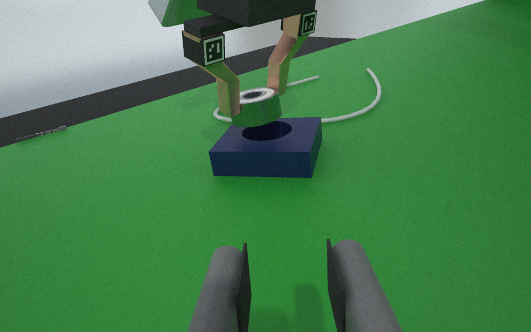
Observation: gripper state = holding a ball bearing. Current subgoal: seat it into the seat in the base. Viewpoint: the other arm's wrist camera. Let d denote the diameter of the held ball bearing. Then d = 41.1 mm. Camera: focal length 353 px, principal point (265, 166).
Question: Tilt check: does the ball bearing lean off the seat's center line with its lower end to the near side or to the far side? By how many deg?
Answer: near side, 0.8 deg
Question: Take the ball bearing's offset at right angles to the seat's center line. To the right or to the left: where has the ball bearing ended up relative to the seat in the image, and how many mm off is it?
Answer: To the left, 6.7 mm
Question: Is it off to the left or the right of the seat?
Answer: left
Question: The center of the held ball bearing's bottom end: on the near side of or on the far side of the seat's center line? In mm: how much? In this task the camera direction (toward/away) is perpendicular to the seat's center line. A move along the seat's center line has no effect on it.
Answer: Can't tell exactly from this view: probably between 10.0 mm to the near side and 0.0 mm. I'd look again from closer, or from another side.
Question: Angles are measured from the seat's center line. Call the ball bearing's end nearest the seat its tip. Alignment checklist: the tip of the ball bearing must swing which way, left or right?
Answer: left
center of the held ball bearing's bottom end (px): (256, 117)
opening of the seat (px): (266, 130)
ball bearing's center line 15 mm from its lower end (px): (253, 99)
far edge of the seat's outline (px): (265, 121)
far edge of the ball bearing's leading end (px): (256, 109)
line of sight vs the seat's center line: 68.0 deg
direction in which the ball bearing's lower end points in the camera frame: [0.18, 0.88, 0.45]
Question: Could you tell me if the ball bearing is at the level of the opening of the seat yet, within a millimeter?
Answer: no
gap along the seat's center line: 13.9 mm
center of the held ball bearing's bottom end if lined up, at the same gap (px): (264, 114)
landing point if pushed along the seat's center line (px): (259, 133)
